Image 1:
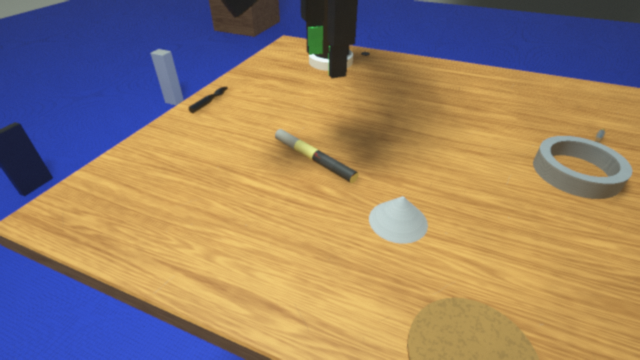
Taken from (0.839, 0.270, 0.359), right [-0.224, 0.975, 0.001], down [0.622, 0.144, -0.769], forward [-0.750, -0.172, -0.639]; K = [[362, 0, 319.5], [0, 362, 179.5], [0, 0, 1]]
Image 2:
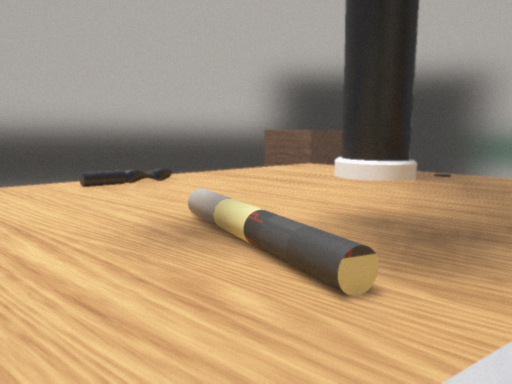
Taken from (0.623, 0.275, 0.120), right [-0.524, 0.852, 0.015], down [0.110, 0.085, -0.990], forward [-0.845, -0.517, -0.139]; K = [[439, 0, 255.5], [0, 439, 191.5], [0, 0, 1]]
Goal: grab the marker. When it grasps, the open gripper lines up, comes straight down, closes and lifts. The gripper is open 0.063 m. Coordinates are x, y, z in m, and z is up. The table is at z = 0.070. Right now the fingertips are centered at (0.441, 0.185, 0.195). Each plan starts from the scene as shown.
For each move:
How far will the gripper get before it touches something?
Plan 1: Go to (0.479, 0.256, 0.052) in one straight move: About 0.144 m
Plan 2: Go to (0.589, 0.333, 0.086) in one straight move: About 0.204 m
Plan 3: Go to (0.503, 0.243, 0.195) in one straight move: All the way
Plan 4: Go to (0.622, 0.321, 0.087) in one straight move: All the way
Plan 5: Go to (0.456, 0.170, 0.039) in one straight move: About 0.112 m
